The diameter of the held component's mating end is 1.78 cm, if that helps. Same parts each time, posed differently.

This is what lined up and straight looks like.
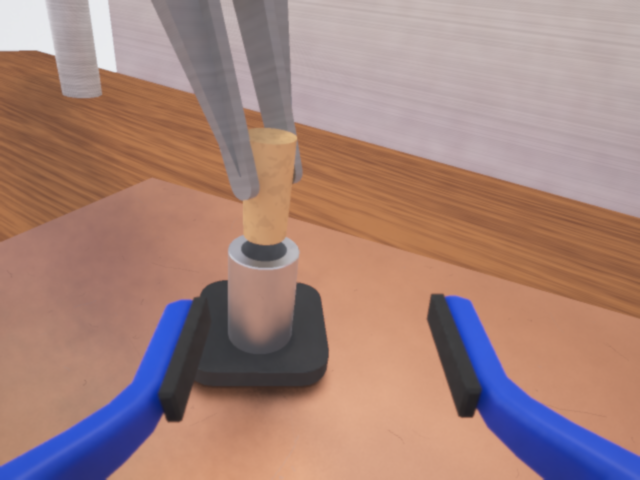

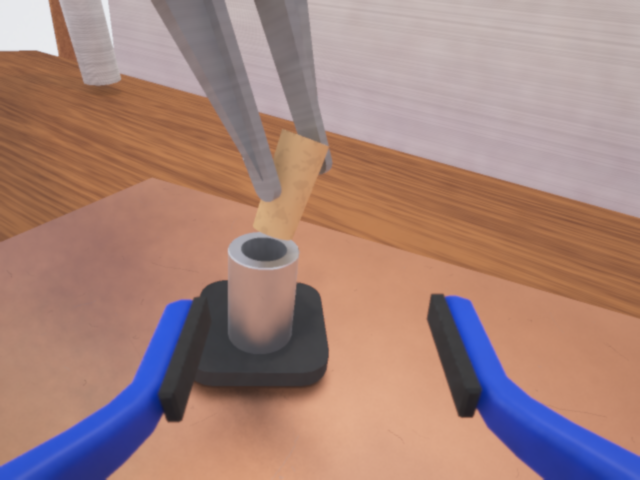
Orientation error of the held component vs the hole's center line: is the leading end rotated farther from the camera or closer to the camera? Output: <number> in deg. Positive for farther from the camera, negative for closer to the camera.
-15
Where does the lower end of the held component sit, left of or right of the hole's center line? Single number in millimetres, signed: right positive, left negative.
3.1
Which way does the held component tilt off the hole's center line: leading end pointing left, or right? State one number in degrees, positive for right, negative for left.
-16
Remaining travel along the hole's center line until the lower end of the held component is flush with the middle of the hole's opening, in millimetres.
5.9 mm

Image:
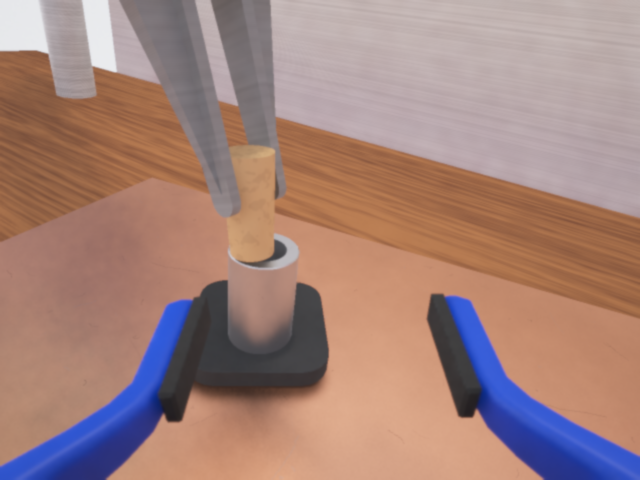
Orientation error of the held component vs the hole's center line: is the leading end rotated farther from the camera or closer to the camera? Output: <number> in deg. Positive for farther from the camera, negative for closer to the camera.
-4
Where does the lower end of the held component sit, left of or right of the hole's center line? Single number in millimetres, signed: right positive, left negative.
-4.6
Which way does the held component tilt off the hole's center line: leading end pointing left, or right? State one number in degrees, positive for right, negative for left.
4
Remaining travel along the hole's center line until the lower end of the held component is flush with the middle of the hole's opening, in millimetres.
1.3 mm

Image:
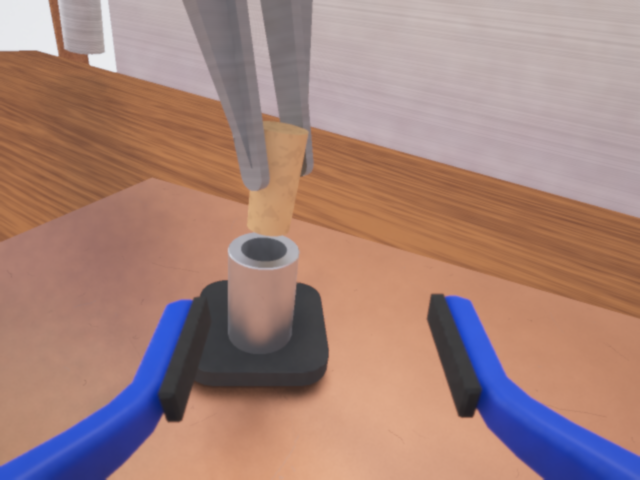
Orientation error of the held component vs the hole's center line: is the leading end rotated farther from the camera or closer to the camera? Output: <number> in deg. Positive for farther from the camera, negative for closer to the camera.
-4
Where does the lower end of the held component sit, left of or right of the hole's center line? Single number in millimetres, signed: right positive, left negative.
1.2
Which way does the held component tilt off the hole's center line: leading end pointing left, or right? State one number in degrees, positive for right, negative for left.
-4
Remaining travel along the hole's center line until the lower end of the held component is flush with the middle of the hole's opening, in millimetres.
8.7 mm

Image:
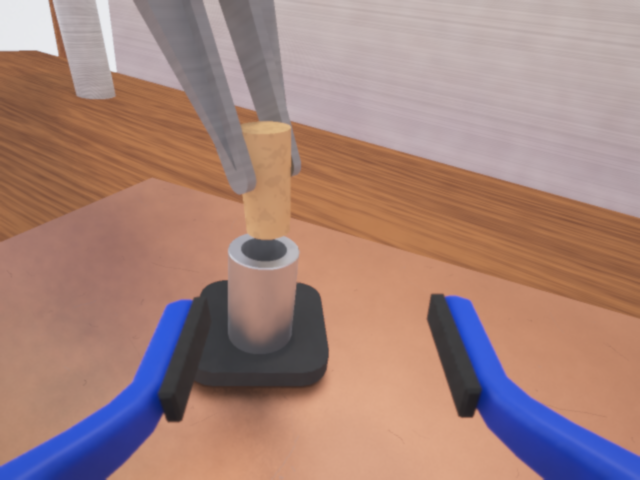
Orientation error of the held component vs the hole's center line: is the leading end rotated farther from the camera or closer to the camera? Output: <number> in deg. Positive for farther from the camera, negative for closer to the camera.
-3
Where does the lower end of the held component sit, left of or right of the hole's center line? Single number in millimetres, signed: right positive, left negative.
1.3
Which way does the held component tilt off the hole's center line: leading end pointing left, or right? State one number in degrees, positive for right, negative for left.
5
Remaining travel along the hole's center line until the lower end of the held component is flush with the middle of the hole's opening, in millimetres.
9.5 mm
